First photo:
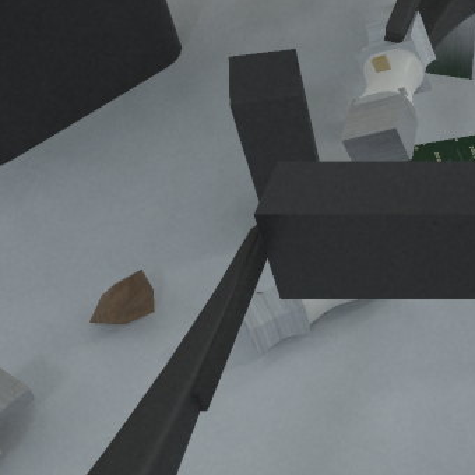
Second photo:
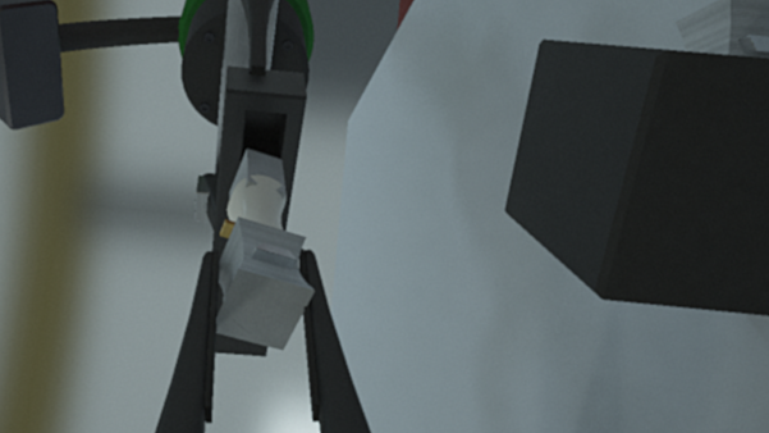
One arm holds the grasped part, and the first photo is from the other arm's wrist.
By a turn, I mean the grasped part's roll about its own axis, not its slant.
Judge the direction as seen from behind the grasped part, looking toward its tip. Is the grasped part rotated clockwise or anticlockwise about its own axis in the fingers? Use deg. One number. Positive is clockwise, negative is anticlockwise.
21
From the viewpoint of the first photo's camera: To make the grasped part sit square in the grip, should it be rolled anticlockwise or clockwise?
clockwise
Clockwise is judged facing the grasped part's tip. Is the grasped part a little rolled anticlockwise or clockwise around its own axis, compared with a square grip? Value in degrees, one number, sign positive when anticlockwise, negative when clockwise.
21
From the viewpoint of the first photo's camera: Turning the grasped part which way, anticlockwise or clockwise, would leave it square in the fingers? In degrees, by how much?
21° clockwise
